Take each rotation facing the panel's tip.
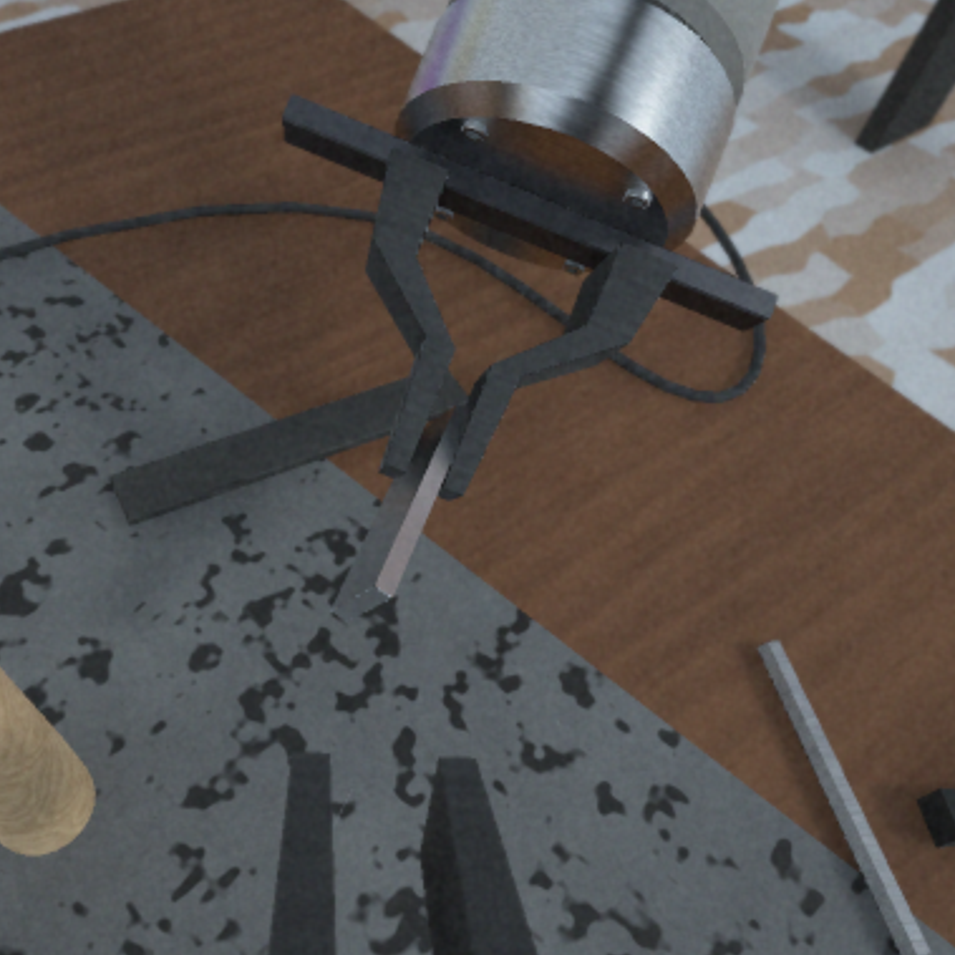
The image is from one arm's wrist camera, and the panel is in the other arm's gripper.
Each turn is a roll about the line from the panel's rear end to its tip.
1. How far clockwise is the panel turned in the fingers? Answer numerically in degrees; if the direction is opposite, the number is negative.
18.5
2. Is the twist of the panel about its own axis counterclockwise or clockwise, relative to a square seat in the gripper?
clockwise
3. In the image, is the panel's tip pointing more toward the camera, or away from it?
toward
